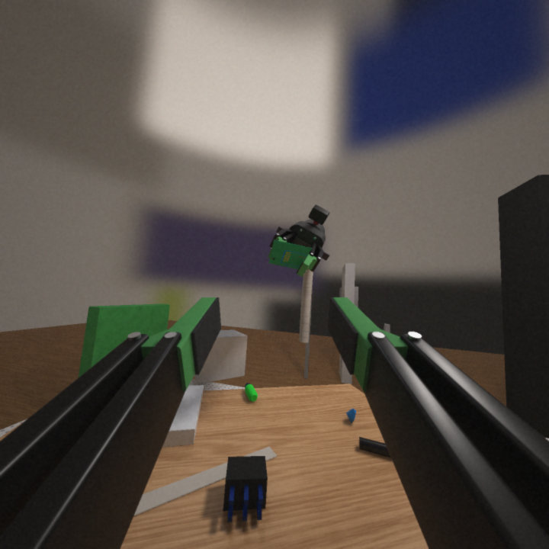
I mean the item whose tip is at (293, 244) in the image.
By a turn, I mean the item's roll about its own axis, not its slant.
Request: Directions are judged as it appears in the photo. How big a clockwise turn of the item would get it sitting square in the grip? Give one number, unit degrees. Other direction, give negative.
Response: 20

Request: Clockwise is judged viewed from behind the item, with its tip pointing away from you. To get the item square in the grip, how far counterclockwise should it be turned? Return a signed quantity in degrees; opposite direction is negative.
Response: 20
